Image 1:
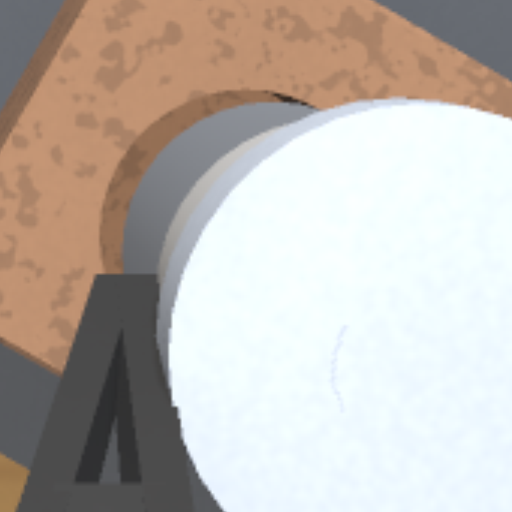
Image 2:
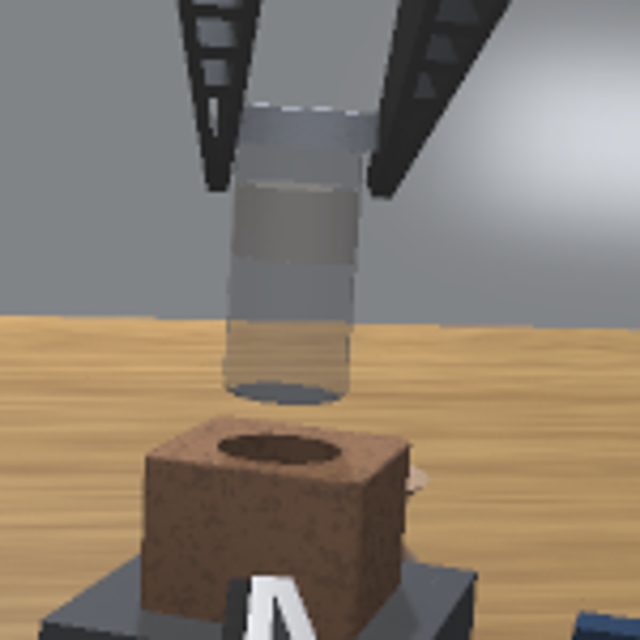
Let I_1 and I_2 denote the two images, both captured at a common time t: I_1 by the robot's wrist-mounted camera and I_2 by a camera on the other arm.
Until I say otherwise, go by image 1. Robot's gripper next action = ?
It's lined up and straight, so guide it straight in.
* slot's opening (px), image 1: [243, 234]
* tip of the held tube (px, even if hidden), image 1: [268, 248]
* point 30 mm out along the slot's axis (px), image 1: [307, 281]
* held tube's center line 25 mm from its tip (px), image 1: [329, 291]
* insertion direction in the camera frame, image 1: [-0.01, -0.11, 0.99]
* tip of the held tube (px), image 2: [284, 393]
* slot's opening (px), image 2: [279, 448]
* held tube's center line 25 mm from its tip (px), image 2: [293, 255]
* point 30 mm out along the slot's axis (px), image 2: [288, 284]
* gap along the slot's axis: 10.2 mm
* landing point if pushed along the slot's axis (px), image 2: [281, 448]
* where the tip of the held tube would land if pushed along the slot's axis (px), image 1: [248, 234]
